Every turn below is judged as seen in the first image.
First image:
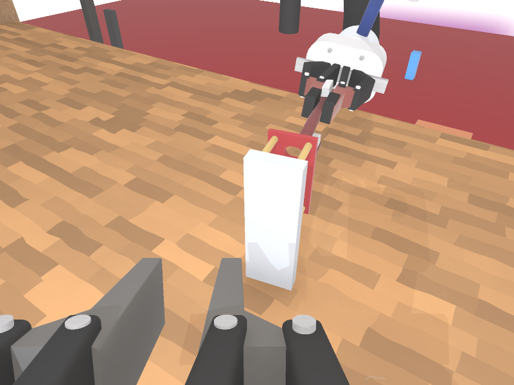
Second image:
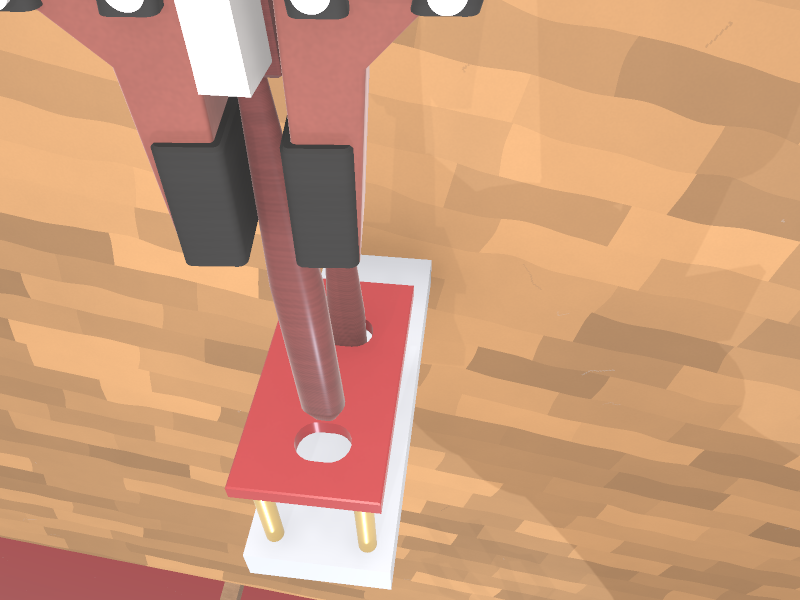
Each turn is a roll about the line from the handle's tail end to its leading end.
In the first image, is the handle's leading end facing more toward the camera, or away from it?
toward
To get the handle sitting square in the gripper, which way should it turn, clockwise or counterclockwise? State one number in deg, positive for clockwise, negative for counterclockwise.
+9.2
